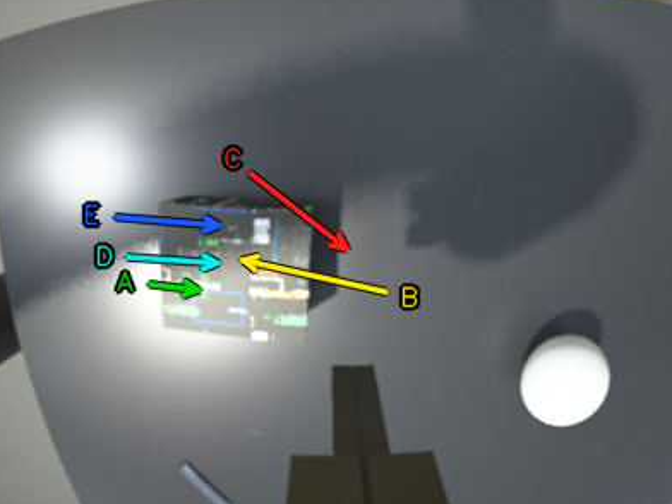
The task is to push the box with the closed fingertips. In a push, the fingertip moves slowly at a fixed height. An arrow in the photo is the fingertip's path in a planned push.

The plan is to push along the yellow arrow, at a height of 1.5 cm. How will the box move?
It slides along with almost no turn.
